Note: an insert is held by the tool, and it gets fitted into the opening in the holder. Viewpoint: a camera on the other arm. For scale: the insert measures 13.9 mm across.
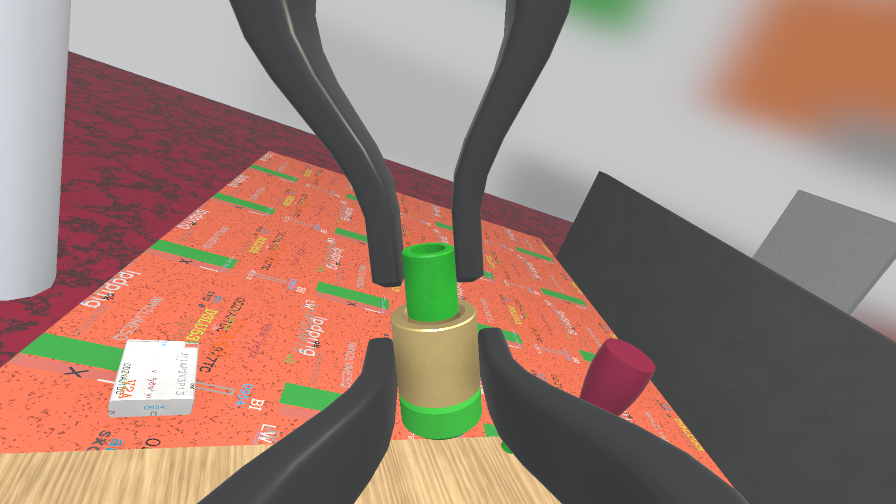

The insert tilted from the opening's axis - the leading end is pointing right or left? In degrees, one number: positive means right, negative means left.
0
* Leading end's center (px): (433, 311)
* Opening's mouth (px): (433, 311)
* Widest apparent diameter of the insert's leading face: 51 px
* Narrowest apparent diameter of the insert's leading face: 20 px
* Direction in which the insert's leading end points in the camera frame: [0.07, 0.96, 0.26]
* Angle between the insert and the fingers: 0°
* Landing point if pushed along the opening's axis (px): (433, 311)
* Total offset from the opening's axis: 0.1 mm
